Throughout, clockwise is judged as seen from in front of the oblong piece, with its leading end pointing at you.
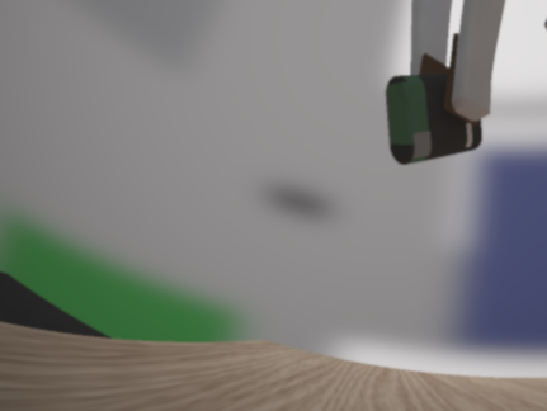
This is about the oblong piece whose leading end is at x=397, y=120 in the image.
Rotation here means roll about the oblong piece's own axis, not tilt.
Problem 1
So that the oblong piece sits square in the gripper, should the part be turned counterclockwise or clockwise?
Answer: Counterclockwise
